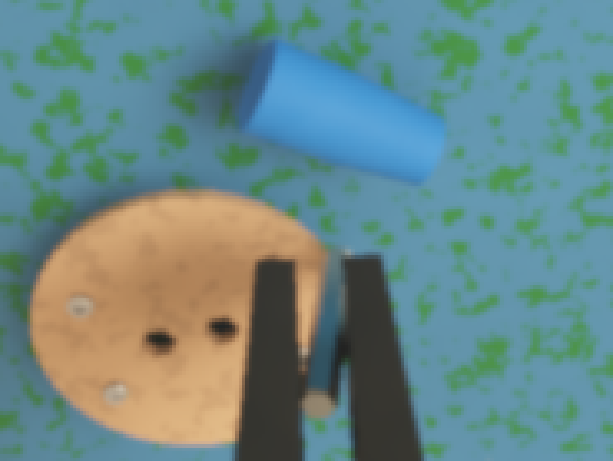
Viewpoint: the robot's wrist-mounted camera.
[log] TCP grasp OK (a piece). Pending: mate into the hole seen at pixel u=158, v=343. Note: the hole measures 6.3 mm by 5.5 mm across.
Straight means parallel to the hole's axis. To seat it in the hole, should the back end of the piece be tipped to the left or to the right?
right
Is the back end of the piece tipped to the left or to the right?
left
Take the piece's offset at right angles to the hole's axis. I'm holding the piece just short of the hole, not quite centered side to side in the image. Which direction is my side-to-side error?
Rightward.
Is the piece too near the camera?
Yes
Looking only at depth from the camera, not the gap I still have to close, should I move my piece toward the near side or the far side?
Toward the far side.
